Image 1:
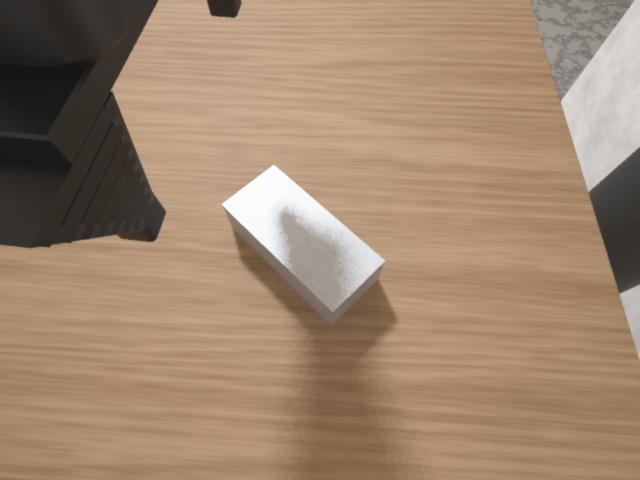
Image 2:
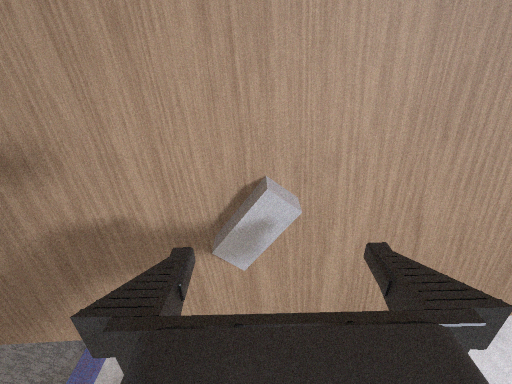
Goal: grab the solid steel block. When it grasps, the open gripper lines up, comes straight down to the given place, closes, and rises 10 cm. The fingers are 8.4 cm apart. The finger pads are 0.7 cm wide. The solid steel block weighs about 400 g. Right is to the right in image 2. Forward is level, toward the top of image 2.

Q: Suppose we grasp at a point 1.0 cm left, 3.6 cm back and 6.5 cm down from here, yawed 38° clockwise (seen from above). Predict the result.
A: It's held firmly, and lifts cleanly.
